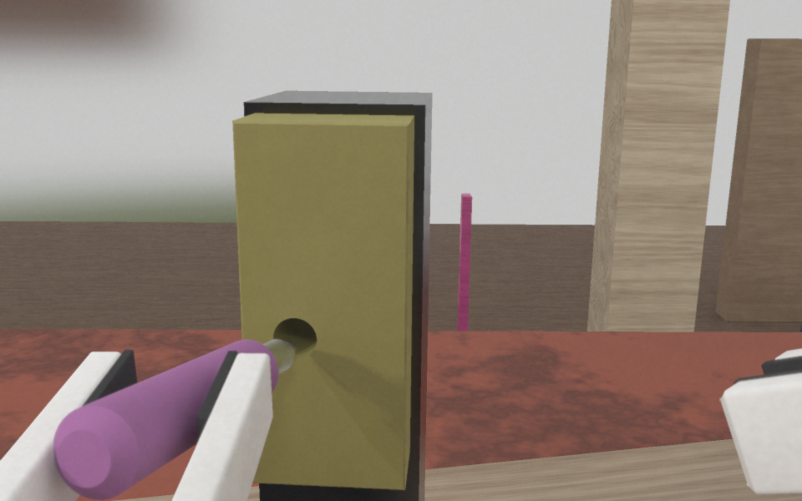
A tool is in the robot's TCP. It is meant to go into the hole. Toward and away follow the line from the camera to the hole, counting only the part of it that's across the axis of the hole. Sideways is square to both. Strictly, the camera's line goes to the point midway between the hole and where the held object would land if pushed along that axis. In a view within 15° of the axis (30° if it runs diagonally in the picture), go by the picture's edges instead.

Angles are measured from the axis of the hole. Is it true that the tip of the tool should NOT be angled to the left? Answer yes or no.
no

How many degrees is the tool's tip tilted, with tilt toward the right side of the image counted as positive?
12°

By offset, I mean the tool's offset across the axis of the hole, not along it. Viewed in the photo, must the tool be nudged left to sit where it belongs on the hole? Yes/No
Yes

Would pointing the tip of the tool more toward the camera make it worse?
No

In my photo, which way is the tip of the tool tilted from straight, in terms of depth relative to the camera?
Away from the camera

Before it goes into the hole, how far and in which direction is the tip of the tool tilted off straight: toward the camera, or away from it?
6° away from the camera
